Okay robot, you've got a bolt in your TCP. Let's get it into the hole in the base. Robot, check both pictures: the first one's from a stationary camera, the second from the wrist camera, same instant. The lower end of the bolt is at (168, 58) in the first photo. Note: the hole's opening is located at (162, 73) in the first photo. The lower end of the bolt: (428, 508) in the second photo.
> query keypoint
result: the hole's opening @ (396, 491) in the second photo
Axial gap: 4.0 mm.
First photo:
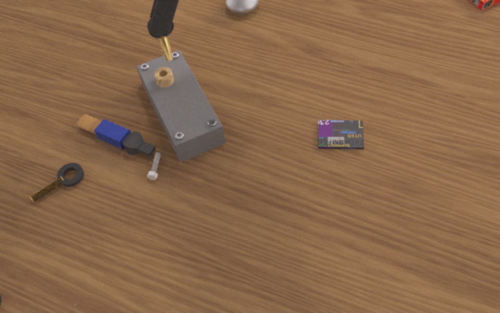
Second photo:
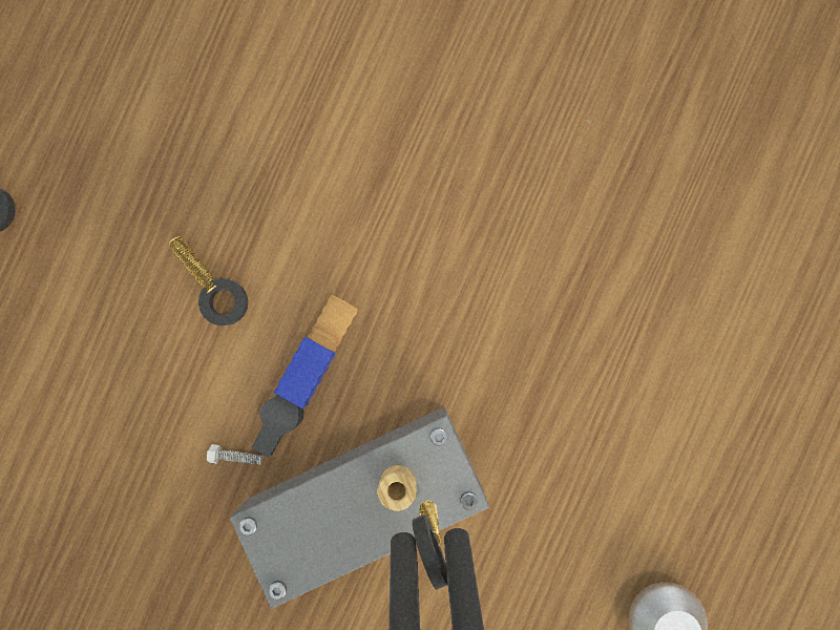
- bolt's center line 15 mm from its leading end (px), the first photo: (164, 43)
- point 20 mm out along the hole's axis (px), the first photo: (157, 53)
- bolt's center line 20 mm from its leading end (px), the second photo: (429, 534)
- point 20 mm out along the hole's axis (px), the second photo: (392, 514)
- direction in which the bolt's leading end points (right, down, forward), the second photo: [-0.01, 0.01, 1.00]
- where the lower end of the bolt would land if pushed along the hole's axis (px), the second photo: (428, 504)
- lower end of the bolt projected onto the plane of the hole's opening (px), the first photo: (169, 62)
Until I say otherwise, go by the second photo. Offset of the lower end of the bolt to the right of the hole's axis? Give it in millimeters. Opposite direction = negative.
+10.9
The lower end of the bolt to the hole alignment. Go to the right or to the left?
left
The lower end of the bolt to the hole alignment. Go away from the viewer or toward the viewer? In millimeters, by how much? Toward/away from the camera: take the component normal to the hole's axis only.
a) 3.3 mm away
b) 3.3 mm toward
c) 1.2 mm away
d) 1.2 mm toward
b
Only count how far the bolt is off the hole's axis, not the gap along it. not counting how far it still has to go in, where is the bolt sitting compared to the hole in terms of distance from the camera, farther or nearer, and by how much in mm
farther, 3.3 mm
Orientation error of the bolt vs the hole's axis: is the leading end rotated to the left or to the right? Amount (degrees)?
1.5 degrees left
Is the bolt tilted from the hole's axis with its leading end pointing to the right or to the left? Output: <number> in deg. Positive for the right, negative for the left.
-1.5
